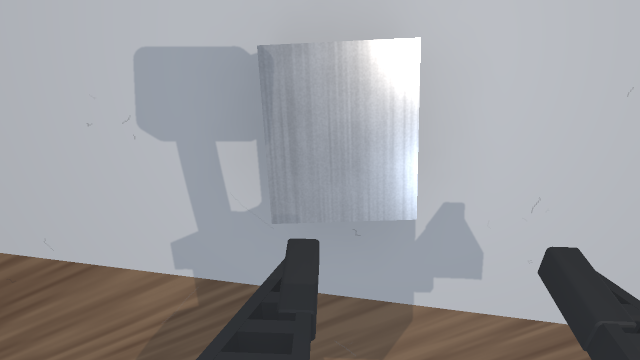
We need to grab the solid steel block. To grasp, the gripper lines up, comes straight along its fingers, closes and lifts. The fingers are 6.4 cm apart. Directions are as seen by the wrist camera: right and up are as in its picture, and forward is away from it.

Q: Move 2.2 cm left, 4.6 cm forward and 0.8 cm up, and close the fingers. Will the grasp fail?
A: Yes.
